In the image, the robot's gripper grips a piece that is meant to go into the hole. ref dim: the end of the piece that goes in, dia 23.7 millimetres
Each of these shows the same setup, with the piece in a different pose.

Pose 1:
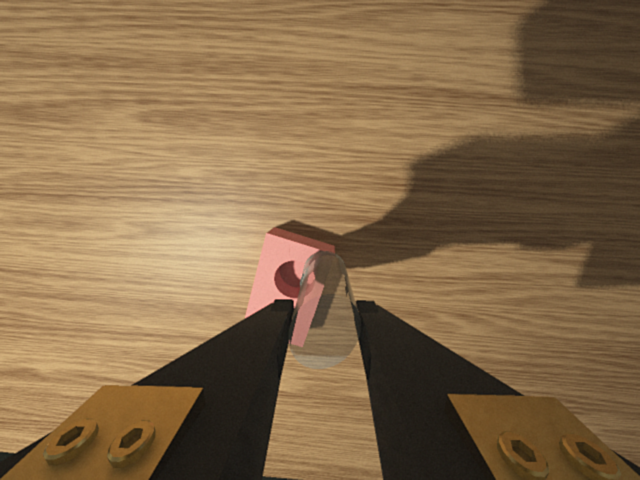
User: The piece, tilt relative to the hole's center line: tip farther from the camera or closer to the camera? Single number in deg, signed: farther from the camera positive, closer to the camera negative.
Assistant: -0.7
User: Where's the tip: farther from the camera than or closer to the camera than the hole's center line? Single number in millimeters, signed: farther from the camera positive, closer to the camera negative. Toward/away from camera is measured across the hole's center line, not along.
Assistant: -11
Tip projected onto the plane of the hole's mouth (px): [324, 268]

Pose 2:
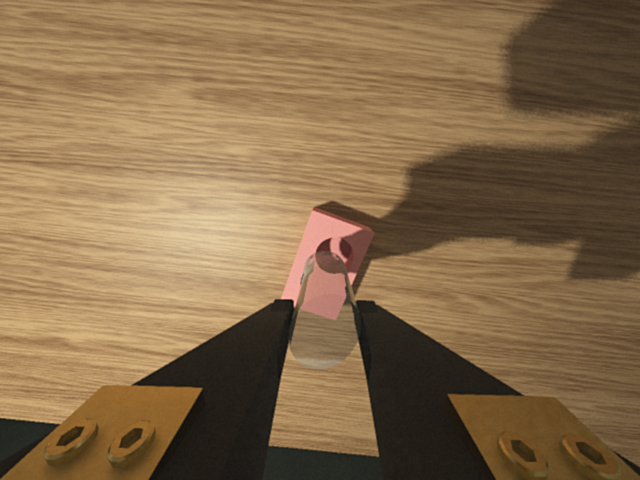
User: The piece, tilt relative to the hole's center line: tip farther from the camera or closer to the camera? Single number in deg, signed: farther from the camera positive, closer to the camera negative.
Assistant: 0.0
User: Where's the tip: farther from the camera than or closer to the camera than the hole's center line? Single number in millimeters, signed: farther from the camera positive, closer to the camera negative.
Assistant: 2
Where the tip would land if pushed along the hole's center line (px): [324, 260]

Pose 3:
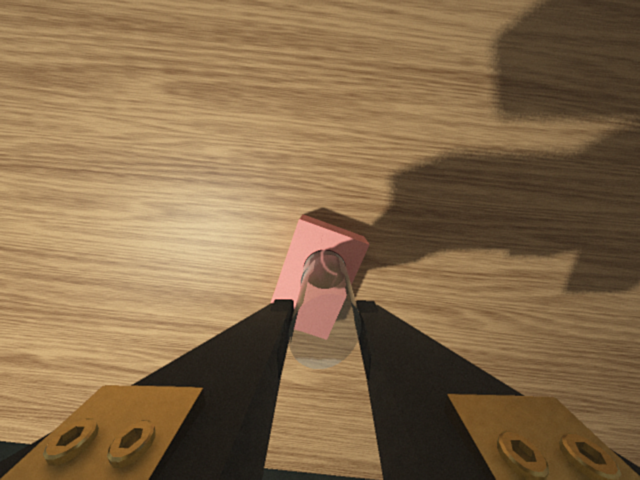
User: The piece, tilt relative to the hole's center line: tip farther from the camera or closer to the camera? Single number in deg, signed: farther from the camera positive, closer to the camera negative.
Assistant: -0.2
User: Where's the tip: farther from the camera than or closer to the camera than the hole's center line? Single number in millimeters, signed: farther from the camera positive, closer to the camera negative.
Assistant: 0
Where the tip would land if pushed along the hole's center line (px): [324, 269]

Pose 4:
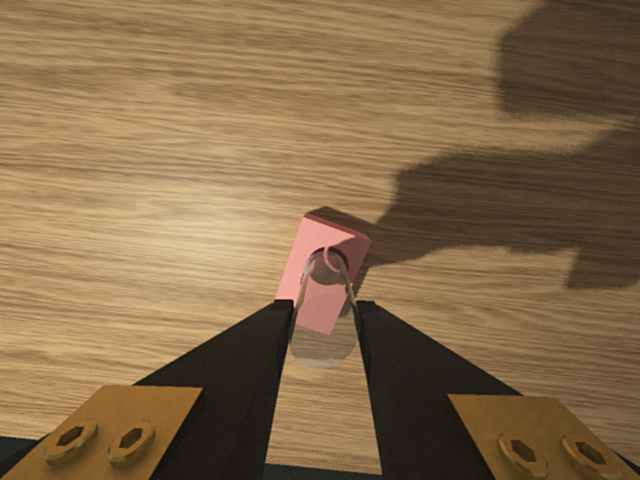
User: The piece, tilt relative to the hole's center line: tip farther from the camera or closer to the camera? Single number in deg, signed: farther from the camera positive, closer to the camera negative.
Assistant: 0.0
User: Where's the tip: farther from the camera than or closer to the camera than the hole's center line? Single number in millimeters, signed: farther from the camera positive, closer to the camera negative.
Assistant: 1
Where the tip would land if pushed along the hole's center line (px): [324, 267]
